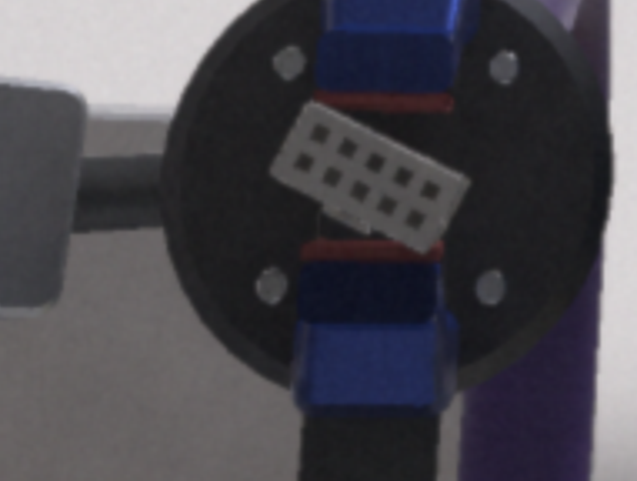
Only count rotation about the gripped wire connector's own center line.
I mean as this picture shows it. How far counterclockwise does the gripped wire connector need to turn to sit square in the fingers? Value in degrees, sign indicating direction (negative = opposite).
25.4
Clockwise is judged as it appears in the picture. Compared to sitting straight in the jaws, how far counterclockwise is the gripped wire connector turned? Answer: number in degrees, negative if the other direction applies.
-25.4
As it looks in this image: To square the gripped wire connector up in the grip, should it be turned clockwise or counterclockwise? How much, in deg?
Counterclockwise, 25.4°
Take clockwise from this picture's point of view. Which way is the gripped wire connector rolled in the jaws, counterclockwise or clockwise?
Clockwise
